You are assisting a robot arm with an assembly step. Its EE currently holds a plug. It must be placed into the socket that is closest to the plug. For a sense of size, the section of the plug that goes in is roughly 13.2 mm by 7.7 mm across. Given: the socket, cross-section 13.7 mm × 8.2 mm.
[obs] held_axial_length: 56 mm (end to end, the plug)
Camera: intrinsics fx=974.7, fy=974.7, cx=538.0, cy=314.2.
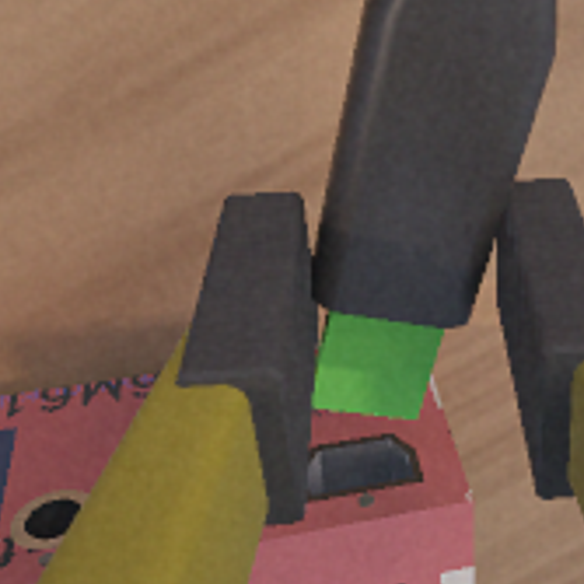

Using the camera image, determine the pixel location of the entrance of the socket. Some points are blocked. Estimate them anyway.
(358, 465)

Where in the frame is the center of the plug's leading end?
(363, 394)

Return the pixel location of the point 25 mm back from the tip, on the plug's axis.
(407, 229)

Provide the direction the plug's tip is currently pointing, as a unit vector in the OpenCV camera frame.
[-0.29, 0.79, 0.54]

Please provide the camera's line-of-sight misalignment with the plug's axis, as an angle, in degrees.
50

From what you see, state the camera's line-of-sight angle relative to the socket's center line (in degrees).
47

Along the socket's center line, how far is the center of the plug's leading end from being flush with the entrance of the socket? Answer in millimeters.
12.9 mm

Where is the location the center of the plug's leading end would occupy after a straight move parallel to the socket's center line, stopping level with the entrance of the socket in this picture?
(370, 468)

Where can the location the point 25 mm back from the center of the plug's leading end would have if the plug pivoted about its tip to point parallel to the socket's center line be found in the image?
(348, 222)

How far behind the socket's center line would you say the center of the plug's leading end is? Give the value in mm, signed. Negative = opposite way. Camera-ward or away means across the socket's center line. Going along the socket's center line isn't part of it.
-1.0

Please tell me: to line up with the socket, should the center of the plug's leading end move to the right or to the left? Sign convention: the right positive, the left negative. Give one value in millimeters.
-1.5

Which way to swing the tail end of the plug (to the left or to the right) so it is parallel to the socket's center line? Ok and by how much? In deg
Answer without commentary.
15 degrees left

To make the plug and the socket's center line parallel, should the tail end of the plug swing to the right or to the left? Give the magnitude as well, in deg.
15 degrees left
